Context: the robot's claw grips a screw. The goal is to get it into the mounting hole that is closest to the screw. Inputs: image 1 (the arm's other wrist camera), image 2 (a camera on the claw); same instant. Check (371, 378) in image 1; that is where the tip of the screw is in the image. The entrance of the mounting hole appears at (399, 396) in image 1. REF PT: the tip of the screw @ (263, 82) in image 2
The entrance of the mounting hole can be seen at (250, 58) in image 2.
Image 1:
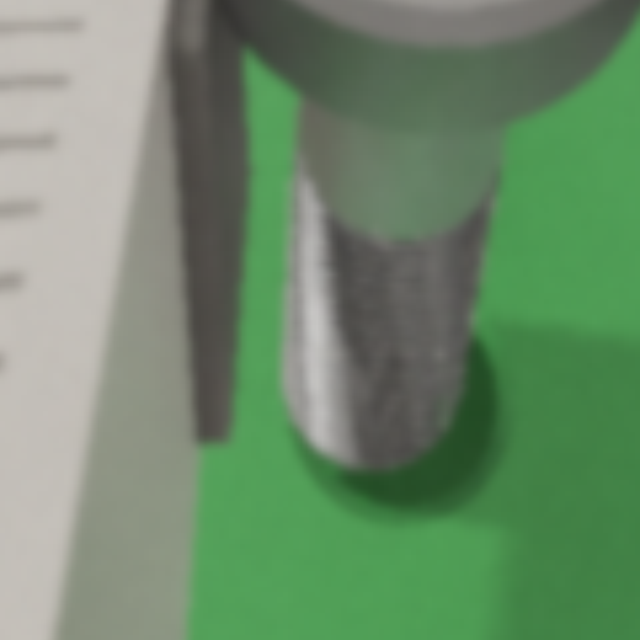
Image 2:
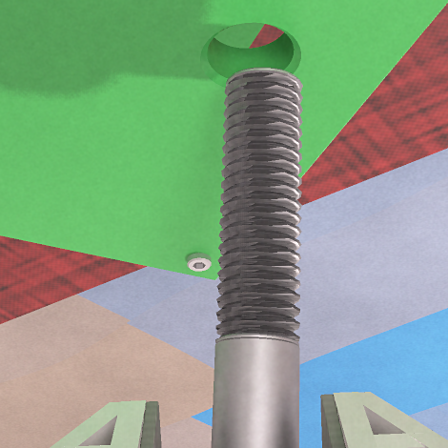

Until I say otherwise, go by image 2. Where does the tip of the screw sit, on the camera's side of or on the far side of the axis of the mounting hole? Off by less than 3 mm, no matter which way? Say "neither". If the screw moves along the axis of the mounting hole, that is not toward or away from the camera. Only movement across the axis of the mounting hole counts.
neither
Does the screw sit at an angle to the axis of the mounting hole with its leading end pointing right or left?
Right
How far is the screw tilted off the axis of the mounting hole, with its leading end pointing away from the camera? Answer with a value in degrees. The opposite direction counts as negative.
-16
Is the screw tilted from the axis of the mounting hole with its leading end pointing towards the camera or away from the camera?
Towards
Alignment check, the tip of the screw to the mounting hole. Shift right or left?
Left
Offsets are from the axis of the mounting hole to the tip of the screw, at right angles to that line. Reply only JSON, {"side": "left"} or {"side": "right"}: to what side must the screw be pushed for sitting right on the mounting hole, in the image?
{"side": "left"}
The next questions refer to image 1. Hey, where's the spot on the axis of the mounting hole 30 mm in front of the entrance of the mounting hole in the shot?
(387, 376)
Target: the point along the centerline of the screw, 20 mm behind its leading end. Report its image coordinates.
(387, 242)
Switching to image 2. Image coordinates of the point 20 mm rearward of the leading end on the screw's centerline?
(260, 233)
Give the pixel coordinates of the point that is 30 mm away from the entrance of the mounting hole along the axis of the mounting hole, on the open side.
(264, 257)
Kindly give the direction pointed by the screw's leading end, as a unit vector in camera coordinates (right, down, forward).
[0.05, -0.92, 0.40]
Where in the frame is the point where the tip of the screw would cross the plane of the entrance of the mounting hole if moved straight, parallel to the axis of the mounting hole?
(262, 62)
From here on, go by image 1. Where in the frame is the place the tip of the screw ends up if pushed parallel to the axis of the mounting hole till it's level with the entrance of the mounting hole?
(373, 380)
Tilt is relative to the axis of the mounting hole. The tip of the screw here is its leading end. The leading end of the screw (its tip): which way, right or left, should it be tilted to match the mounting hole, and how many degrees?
Right, 4°
